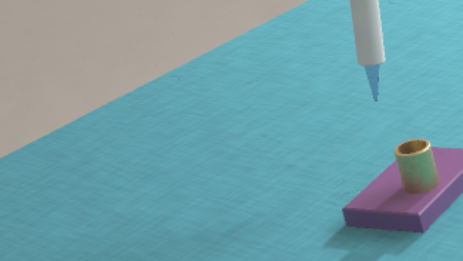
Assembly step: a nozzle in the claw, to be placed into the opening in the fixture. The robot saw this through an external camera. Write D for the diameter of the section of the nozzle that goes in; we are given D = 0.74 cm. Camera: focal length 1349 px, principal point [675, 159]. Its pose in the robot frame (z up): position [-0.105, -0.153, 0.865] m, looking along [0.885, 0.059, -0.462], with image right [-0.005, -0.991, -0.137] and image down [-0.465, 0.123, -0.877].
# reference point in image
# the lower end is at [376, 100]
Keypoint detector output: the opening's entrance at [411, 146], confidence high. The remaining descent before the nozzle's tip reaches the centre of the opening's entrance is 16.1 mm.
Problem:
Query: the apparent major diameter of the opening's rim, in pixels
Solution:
30 px

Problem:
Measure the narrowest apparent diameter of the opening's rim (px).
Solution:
12 px

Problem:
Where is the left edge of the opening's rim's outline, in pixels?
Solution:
[397, 150]

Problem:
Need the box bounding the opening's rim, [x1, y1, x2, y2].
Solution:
[397, 140, 426, 154]

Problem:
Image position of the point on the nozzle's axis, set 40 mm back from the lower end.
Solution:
[366, 17]

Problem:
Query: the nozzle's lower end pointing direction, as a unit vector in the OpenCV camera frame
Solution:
[0.05, 0.96, 0.28]

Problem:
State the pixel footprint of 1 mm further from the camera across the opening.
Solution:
0.9

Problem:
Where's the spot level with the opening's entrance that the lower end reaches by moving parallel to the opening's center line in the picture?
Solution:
[384, 131]

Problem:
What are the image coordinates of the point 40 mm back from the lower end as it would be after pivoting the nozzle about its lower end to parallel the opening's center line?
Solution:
[355, 22]

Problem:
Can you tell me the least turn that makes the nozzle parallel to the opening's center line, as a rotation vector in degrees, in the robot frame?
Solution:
[-5, -11, 0]

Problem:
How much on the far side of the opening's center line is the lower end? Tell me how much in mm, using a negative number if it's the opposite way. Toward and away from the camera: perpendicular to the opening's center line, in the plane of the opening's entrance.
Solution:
25

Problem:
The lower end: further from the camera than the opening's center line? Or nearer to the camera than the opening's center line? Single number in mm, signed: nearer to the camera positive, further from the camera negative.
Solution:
-25

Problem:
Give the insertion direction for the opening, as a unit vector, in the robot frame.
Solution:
[0.00, 0.00, -1.00]

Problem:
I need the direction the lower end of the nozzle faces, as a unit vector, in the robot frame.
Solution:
[-0.20, 0.08, -0.98]

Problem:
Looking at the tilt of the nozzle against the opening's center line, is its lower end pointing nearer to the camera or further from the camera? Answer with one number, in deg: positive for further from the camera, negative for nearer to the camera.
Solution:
-9.6

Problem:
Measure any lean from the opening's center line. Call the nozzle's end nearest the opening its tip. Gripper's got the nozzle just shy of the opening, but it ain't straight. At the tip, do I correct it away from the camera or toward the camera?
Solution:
Away

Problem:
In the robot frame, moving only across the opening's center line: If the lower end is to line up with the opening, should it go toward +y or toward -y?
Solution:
-y

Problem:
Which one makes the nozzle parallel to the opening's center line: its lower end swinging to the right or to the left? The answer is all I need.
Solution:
right

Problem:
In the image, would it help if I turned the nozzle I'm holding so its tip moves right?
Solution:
Yes

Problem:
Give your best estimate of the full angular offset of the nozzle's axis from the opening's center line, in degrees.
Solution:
12.3°
